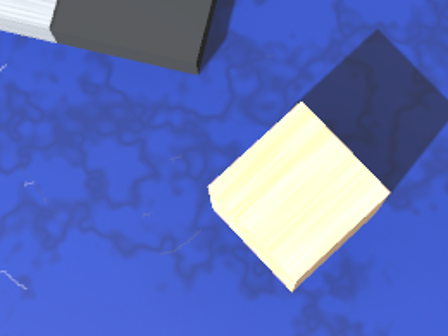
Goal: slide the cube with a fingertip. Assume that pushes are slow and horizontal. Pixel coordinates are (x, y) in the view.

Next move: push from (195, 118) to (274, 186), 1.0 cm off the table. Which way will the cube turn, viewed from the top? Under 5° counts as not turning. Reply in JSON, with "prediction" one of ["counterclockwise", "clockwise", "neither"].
{"prediction": "neither"}
